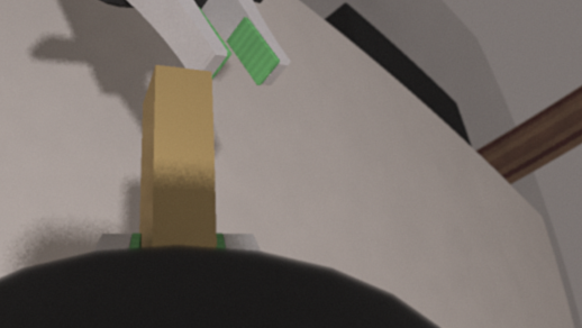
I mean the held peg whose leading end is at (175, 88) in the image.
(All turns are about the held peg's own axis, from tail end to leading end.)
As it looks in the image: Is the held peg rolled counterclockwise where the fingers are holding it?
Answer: no
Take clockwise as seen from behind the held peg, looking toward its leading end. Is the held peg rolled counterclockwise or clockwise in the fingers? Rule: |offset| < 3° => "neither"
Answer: clockwise
